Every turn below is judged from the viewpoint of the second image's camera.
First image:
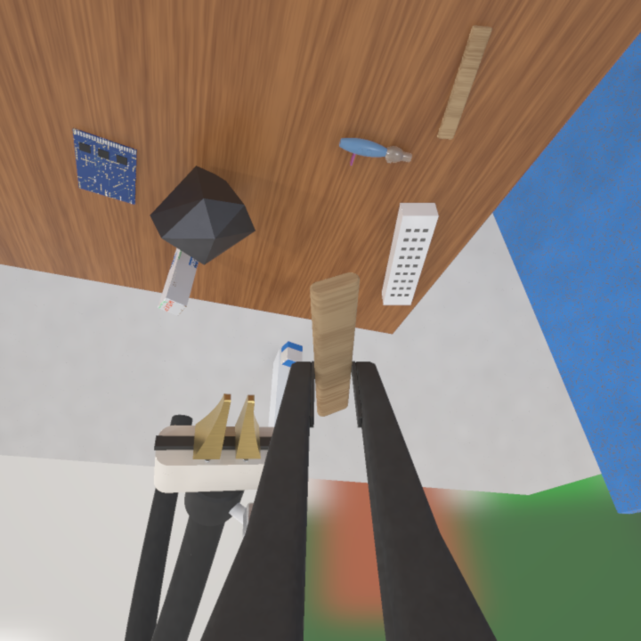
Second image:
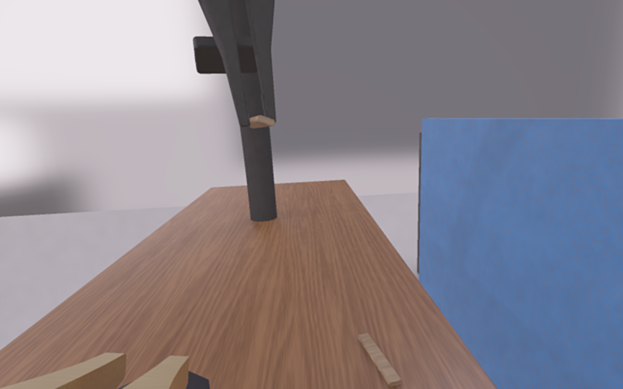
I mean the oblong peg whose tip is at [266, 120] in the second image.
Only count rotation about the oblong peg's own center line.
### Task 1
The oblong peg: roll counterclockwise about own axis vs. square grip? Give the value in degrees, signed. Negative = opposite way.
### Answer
-21
